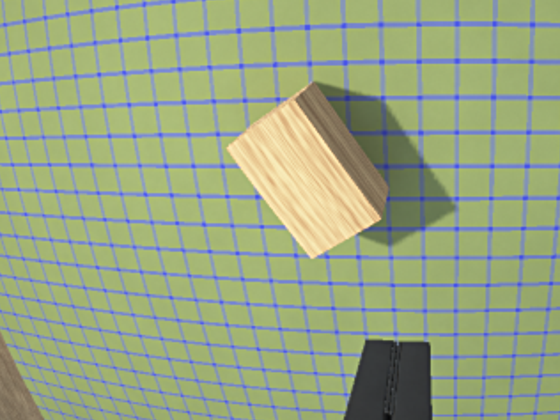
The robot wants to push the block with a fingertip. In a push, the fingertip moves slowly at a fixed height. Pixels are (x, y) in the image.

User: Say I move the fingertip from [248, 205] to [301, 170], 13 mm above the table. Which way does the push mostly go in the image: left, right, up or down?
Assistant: right

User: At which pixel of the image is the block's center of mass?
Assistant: [311, 169]

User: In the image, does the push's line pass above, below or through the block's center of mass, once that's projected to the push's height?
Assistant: Through it

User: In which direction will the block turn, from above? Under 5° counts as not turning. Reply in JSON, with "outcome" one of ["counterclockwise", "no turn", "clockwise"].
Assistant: {"outcome": "no turn"}
